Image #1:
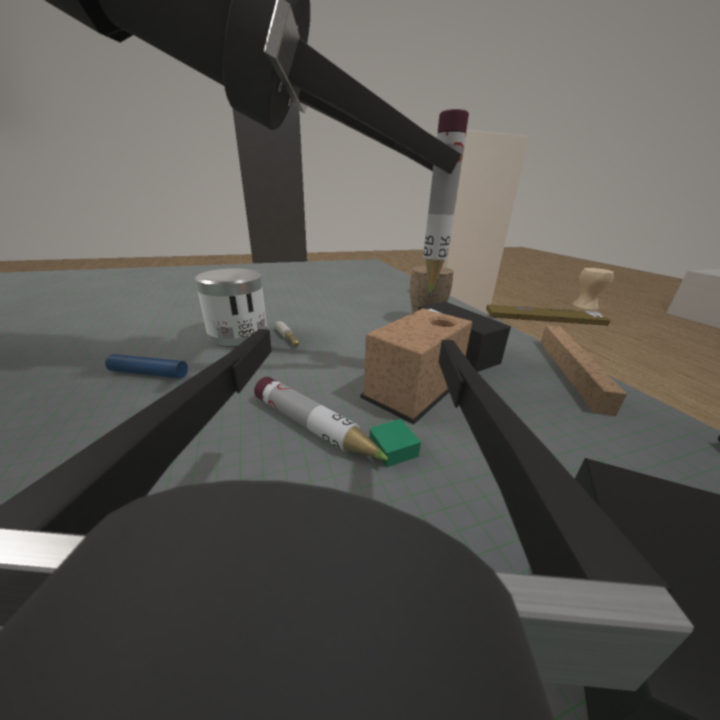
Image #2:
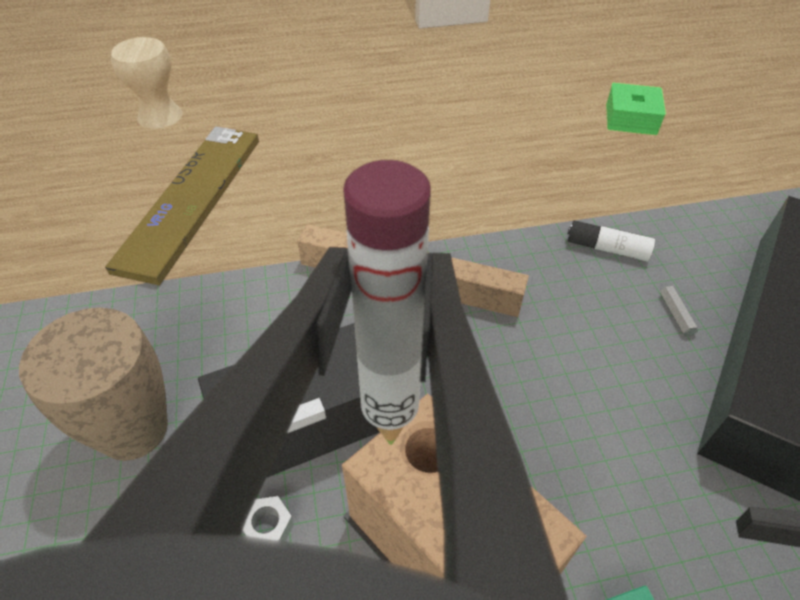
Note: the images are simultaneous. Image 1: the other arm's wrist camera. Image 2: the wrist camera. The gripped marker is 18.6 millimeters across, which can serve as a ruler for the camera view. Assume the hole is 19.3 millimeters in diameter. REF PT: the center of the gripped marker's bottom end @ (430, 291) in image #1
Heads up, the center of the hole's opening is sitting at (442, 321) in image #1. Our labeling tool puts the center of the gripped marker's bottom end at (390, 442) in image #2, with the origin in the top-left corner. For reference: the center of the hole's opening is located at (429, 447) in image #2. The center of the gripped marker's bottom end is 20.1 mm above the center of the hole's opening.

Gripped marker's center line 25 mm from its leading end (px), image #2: (390, 406)
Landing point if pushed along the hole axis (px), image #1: (427, 315)
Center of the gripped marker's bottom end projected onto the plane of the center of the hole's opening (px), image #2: (391, 467)
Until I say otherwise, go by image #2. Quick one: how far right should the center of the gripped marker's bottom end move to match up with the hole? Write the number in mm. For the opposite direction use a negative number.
14.5
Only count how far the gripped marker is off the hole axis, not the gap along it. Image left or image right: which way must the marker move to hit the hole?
Image right
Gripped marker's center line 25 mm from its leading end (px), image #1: (434, 260)
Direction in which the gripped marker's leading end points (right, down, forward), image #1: [-0.02, 0.88, 0.47]
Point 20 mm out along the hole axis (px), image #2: (432, 422)
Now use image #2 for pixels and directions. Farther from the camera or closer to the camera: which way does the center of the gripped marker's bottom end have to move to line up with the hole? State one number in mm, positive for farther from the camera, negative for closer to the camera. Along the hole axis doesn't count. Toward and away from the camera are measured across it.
8.9
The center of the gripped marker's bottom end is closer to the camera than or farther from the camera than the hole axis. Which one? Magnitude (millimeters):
8.9 mm closer
